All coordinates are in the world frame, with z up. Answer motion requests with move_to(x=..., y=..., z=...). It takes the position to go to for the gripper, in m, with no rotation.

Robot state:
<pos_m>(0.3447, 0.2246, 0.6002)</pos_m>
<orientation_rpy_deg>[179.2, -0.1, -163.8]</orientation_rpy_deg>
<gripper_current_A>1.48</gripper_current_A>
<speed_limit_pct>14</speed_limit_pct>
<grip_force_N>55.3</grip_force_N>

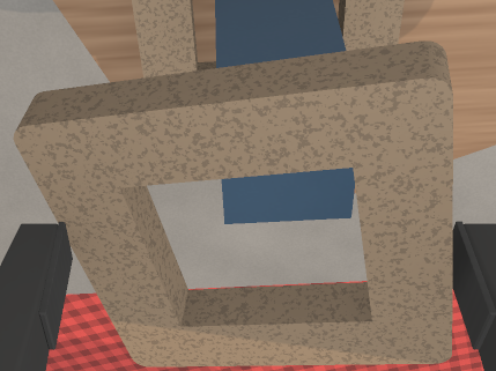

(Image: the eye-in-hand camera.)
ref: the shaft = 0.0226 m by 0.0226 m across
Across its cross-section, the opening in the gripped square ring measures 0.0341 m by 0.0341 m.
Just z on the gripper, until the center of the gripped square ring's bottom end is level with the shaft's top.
move_to(x=0.3447, y=0.2246, z=0.5949)
